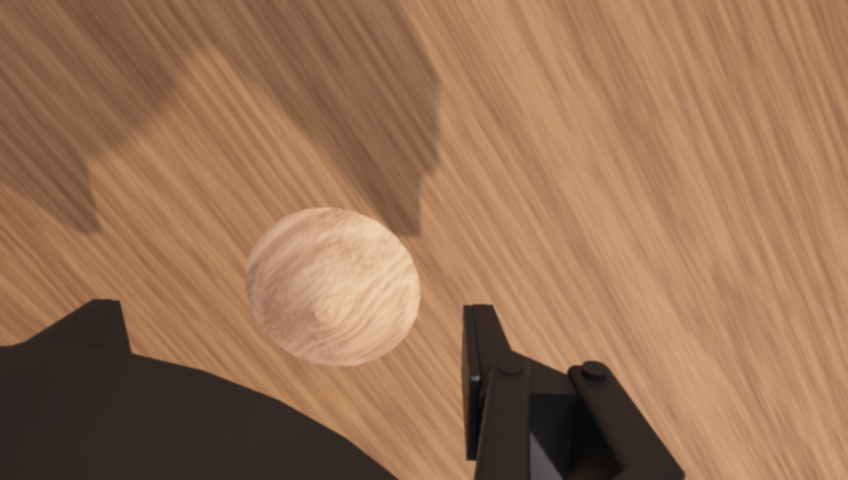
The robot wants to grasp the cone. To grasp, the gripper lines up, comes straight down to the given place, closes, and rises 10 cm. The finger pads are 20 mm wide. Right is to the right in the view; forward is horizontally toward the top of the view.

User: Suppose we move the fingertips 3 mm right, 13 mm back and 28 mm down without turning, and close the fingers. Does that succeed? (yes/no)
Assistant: no

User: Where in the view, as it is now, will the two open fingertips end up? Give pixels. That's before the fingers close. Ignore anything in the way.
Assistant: (199, 323) and (468, 327)

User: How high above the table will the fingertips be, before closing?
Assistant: 6 mm
